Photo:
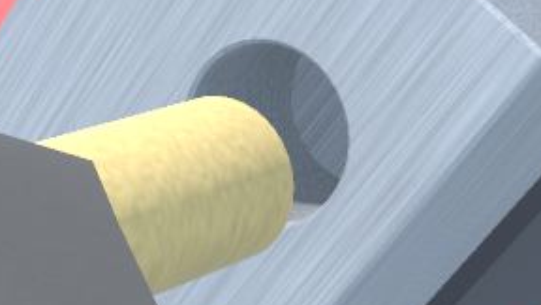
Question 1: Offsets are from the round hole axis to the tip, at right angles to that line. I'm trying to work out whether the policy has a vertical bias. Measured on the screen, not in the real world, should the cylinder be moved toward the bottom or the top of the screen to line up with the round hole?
Top

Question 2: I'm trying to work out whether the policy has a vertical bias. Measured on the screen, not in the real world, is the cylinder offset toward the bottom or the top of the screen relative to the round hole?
Bottom

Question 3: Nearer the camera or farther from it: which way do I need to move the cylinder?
Farther from it.

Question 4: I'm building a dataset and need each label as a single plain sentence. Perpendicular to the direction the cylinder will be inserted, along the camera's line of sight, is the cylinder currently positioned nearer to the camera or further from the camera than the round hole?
It is positioned nearer to the camera.
